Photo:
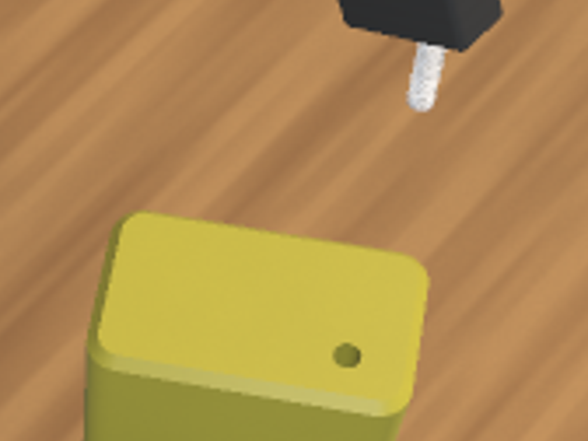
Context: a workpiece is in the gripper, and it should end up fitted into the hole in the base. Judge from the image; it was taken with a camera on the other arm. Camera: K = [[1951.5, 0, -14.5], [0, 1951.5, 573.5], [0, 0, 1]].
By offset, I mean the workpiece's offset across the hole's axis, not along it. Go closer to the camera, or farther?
Farther.
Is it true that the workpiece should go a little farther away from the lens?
Yes
